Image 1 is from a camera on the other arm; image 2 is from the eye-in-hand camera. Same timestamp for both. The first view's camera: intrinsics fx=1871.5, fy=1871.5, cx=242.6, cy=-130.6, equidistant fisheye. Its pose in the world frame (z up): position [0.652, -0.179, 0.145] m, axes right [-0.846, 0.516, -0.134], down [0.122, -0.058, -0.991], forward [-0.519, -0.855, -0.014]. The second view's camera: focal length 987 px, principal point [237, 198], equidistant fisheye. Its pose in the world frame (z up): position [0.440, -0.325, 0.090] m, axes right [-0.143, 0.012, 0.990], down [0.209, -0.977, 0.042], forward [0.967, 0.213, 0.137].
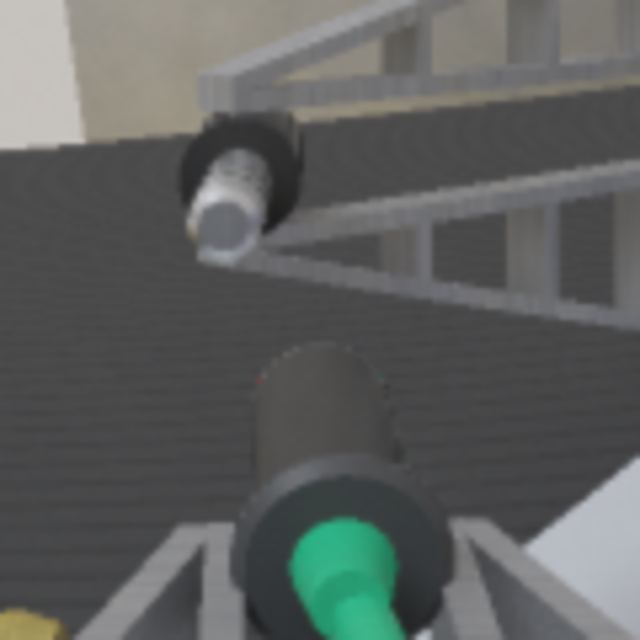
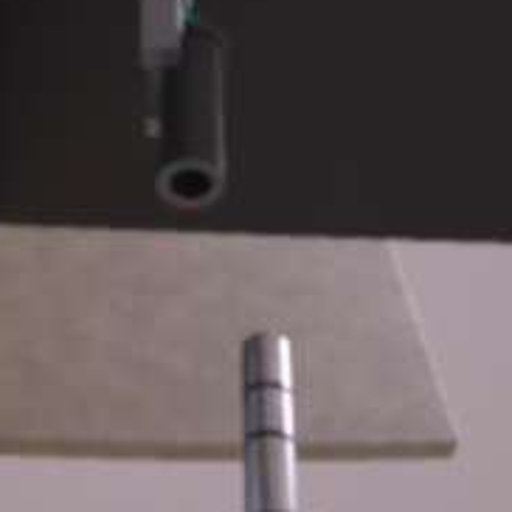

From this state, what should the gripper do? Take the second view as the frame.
Swing the held audio plug's rear end 2° to the far side, pivoting on its leading end. Shift the held audio plug 10 mm left and 7 mm to the near side. Then push it straight in.
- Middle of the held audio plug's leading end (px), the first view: [224, 225]
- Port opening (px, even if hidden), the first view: [321, 410]
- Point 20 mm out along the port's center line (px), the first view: [312, 346]
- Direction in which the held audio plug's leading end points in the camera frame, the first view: [-0.04, -0.03, -1.00]
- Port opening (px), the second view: [190, 183]
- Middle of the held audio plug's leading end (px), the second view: [264, 341]
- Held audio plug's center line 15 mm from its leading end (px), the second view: [267, 432]
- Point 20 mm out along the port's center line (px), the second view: [191, 289]
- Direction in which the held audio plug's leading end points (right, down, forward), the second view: [-0.02, -0.70, 0.72]
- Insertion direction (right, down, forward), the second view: [-0.04, -0.72, 0.69]
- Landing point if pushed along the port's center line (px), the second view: [255, 215]
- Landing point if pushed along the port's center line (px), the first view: [220, 282]
